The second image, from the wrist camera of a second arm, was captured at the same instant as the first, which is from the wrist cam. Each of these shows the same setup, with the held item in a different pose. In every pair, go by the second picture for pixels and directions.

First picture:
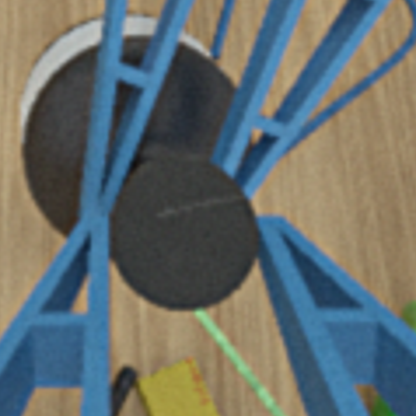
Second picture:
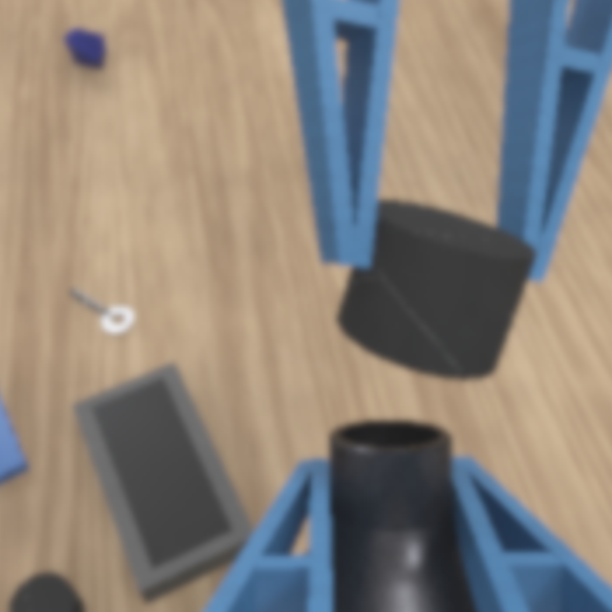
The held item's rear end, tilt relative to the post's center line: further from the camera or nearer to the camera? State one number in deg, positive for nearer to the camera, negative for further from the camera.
+12
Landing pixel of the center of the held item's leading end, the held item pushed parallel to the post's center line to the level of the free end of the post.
(416, 445)

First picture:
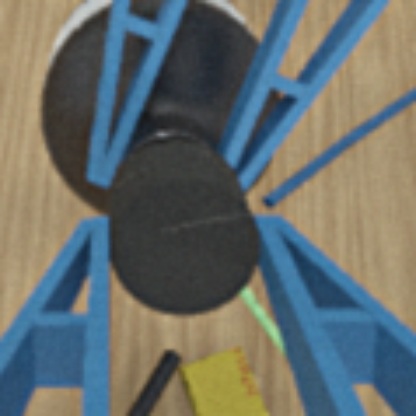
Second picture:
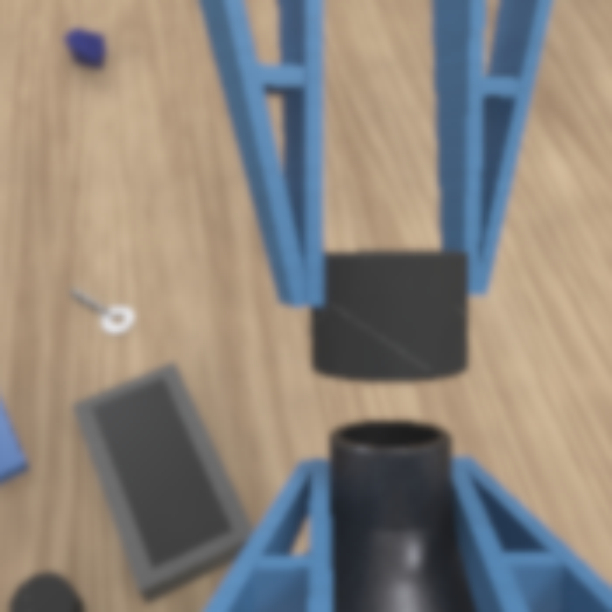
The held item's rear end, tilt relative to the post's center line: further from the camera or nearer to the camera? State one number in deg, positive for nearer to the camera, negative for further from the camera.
0
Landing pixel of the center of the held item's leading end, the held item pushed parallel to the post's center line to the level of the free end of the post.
(390, 433)

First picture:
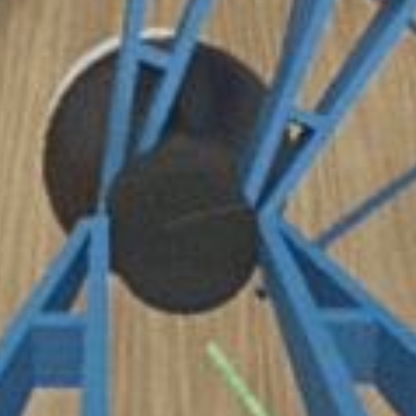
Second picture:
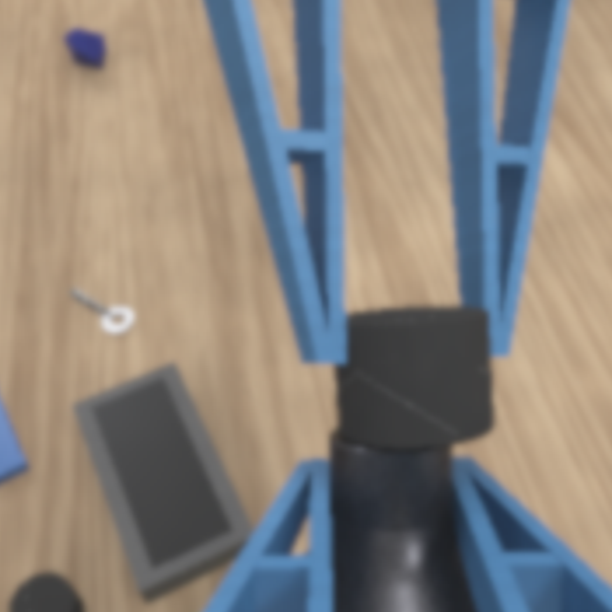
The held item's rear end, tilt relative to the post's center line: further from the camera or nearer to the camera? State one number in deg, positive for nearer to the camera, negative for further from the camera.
0
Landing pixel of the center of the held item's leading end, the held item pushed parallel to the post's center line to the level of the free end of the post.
(415, 432)
